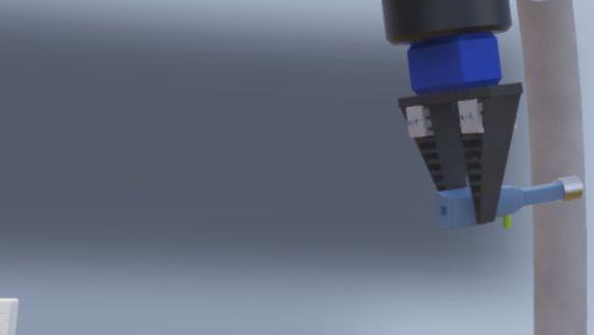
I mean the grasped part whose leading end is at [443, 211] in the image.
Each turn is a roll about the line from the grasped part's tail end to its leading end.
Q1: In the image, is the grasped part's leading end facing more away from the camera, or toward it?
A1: Toward
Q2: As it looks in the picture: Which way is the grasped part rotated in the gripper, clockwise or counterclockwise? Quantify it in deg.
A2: Clockwise, 13°
